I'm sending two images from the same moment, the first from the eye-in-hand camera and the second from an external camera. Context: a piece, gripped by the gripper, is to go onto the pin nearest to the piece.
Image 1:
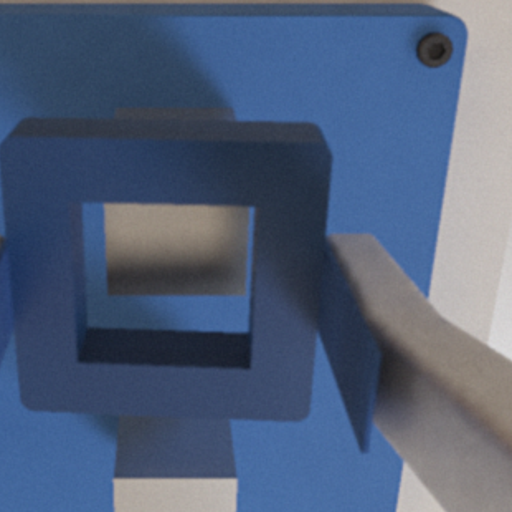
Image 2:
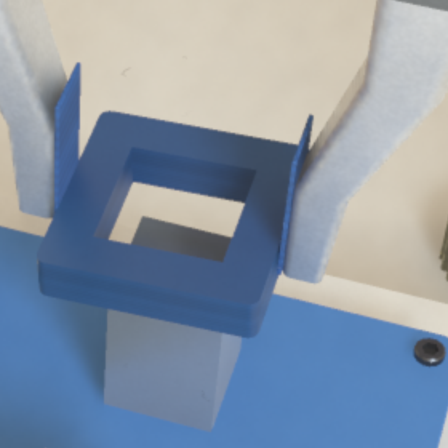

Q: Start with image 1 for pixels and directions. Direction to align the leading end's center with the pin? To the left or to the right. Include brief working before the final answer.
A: Leading end at [167, 257], pin at [176, 232]
Gap along the axis ≈ 7.3 mm
Pushed straight on, it lands at [167, 233]
Its miss has a component of 9.6 px to the left
Scale that way ≈ 7.45 px/mm
Offset = 9.6 / 7.45 = 1.3 mm
=> Right
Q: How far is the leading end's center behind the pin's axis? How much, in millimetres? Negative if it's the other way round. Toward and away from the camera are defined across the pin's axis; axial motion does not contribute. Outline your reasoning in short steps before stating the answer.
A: Image 1: leading end at [167, 257], pin at [176, 232]
Image 2: leading end at [176, 238], pin at [181, 269]
Let g be the gap along the axis, d the offset away from image 1's camera, and s the offset to the right in image 1
s ≈ -1.3 mm
In image 1 it looks 3.1 mm out along the axis: 0.42 g + 0.91 d + 0.01 s = 3.1
In image 2 it looks 5.0 mm out along the axis: 0.67 g - 0.73 d - 0.14 s = 5.0
Solving: g = 7.3 mm, d = 0.1 mm
=> +0.1
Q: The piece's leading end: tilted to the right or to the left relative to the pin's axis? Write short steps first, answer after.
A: Leading end at [167, 257]
10 mm back along its center line: [162, 297]
If it were straight, that would be at [167, 297]
The difference has a component of 5.6 px to the left
At about 8.9 px/mm, that's 5.6 / 8.9 = 0.6 mm
Its back end leans asin(0.6 / 10) = 3° that way, so its leading end points to the right
=> Right
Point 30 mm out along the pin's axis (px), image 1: [181, 362]
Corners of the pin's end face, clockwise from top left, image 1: [102, 164], [251, 164], [245, 295], [107, 295]
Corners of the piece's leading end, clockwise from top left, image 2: [103, 144], [311, 182], [256, 341], [36, 295]
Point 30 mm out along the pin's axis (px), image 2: [192, 139]
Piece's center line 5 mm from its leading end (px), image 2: [176, 216]
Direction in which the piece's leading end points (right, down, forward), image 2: [0.08, 0.66, 0.75]
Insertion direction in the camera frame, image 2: [0.02, 0.64, 0.76]
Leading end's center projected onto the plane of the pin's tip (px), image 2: [173, 268]
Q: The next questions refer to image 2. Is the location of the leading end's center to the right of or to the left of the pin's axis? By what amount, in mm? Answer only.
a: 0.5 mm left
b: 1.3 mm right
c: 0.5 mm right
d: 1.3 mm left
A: d
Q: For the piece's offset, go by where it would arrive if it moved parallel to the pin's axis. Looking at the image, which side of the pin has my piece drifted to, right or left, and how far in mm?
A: Left, 1.3 mm
